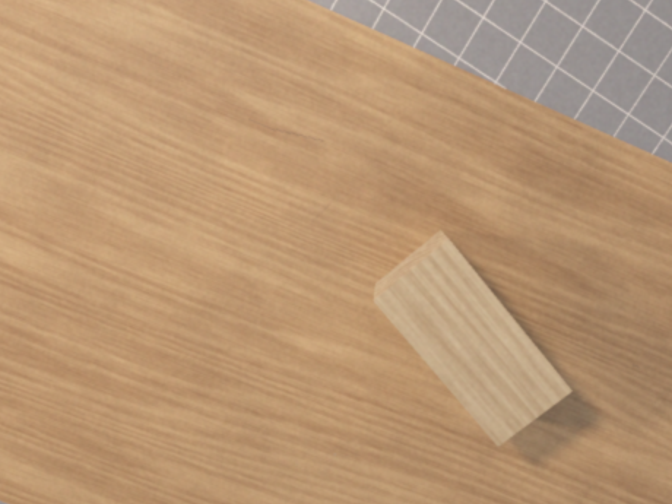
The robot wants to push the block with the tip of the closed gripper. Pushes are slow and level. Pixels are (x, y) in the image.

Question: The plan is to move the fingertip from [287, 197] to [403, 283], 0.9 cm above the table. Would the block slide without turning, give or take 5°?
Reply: Yes
